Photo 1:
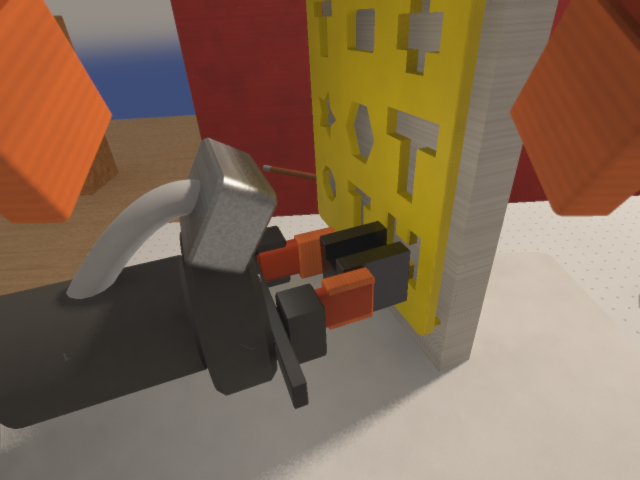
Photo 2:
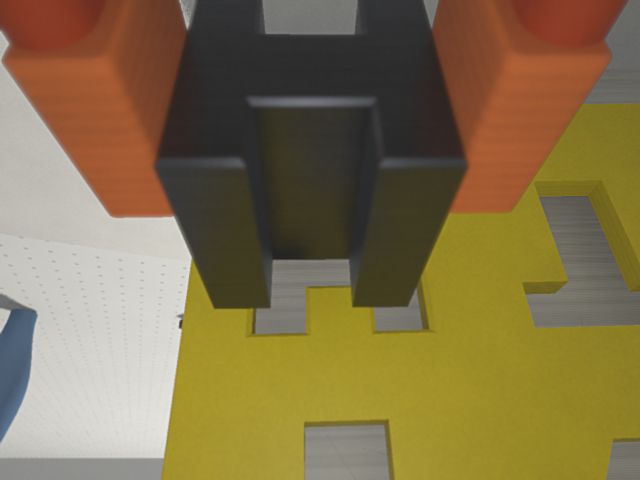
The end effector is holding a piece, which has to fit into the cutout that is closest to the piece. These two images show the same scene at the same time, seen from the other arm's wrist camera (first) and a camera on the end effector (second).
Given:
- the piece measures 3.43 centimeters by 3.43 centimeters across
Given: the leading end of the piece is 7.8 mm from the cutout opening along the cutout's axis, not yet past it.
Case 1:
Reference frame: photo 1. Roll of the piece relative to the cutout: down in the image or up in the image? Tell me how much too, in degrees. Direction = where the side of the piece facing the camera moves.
0.5 degrees down
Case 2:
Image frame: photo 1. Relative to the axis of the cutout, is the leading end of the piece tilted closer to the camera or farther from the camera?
closer
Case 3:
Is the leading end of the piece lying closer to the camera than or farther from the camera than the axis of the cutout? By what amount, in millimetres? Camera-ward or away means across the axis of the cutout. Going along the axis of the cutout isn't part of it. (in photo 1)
3.9 mm closer
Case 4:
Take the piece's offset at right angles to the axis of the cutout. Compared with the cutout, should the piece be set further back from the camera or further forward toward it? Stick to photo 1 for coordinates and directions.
Further back
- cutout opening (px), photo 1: (399, 250)
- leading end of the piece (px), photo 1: (393, 259)
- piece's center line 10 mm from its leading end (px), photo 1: (377, 264)
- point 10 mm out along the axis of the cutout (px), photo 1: (385, 254)
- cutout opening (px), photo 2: (336, 251)
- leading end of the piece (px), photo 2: (310, 230)
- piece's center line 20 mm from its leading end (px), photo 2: (310, 160)
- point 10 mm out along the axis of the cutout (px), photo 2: (338, 226)
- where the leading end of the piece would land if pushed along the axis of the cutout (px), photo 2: (311, 249)
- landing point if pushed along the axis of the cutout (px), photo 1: (404, 256)
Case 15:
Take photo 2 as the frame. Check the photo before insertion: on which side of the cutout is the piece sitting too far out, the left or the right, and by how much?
The left, 5.5 mm
